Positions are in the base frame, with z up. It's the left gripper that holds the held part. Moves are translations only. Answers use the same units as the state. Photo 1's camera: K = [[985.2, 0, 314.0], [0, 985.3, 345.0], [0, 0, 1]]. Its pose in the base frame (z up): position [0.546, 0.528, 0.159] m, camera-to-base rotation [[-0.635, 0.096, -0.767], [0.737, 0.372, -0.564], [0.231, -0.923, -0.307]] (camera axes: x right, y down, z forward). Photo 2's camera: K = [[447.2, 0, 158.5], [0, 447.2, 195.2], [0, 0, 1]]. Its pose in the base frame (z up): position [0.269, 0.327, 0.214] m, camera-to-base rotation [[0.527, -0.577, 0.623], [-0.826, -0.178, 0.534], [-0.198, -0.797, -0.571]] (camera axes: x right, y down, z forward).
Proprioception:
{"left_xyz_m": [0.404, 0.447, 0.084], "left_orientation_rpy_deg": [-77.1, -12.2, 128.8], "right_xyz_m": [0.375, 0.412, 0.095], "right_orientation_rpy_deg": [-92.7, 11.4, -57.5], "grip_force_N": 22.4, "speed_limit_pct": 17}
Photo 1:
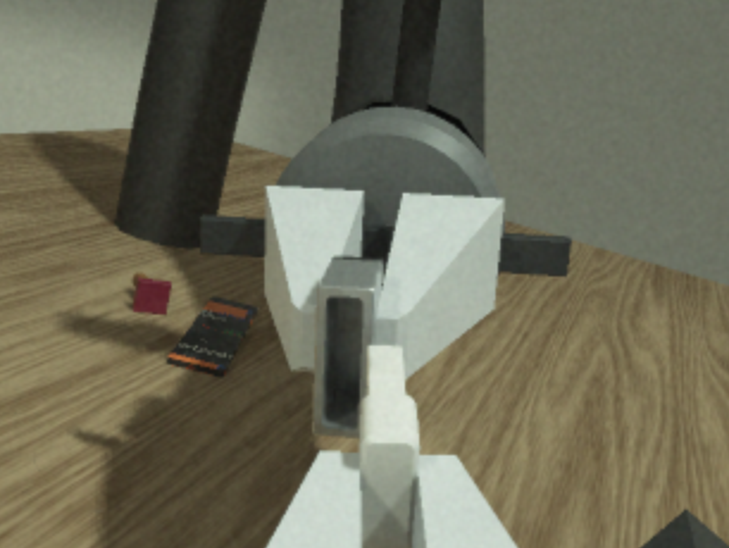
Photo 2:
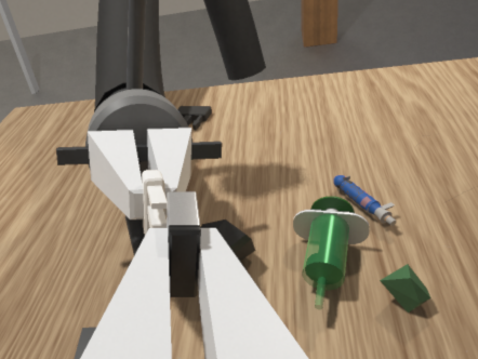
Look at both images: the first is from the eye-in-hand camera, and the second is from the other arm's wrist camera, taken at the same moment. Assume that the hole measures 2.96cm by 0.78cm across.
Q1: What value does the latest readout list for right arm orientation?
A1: [-92.7, 11.4, -57.5]

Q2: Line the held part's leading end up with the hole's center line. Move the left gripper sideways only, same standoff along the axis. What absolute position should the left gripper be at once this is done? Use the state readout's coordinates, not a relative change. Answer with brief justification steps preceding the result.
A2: Now at [0.404, 0.447, 0.084]
Move by [0.005, -0.008, 0.004]
x: 0.404 + 0.005 = 0.409
y: 0.447 - 0.008 = 0.439
z: 0.084 + 0.004 = 0.088
Final answer: [0.409, 0.439, 0.088]
